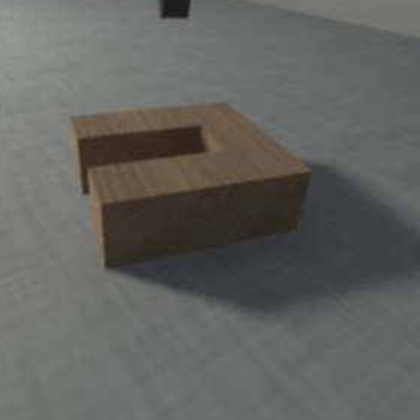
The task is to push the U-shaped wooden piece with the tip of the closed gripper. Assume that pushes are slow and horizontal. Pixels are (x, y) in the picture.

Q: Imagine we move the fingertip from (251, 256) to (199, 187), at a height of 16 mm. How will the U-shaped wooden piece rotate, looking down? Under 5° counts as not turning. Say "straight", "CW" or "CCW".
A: straight
